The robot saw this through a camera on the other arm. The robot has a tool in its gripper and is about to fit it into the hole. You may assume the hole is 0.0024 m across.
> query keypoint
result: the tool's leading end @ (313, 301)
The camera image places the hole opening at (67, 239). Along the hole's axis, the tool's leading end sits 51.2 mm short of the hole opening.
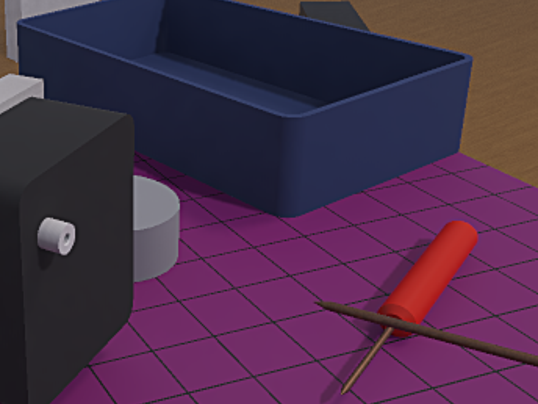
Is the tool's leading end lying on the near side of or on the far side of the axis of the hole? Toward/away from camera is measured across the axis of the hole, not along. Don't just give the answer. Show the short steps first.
Tip at (313, 301), hole at (67, 239)
Gap along the axis ≈ 51.2 mm
Pushed straight in, it lands at (74, 233)
Its miss has a component of 5.8 px to the far side
Scale that way ≈ 2.05 px/mm
Offset = 5.8 / 2.05 = 2.8 mm
Final answer: far side

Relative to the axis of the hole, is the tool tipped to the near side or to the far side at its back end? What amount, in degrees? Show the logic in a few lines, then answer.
If it were straight, the tool would be seen about 78° from end-on
It's seen about 80° from end-on
Its back end leans 80 - 78 = 2° to the far side, so its tip points to the near side
Final answer: far side, 2°
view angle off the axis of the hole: 63°
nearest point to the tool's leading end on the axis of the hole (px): (307, 309)
